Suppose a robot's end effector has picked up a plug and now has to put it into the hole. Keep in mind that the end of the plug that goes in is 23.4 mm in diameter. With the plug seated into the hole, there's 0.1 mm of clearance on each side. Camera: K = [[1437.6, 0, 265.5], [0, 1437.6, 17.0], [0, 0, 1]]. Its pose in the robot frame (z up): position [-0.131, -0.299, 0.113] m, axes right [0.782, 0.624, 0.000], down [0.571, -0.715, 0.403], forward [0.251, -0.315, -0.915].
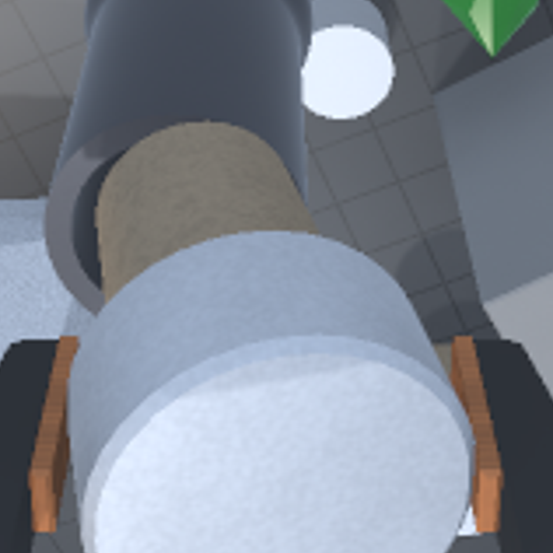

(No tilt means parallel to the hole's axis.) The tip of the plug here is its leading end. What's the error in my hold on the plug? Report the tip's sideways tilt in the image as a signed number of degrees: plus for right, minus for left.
-11.7°
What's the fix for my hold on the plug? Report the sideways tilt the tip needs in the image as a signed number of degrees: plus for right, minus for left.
11.7°
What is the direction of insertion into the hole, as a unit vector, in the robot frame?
[0.00, 0.00, -1.00]
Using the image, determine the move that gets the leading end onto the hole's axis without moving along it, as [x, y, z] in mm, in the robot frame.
[1.0, -4.9, 0.0]
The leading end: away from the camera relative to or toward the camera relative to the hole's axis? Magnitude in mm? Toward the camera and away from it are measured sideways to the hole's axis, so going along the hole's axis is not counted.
toward, 4.7 mm
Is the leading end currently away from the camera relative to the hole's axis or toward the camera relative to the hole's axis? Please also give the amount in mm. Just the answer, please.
toward, 4.7 mm
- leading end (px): (195, 208)
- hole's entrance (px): (176, 232)
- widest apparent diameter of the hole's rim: 211 px
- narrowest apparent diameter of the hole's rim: 179 px
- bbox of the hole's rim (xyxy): [71, 139, 282, 320]
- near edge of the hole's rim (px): (185, 139)
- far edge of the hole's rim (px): (168, 319)
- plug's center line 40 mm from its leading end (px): (270, 458)
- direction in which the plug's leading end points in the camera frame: [-0.20, -0.41, 0.89]
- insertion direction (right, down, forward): [0.00, -0.40, 0.92]
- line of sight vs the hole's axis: 32.4 degrees
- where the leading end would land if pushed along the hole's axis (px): (196, 197)
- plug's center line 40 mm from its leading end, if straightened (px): (174, 460)
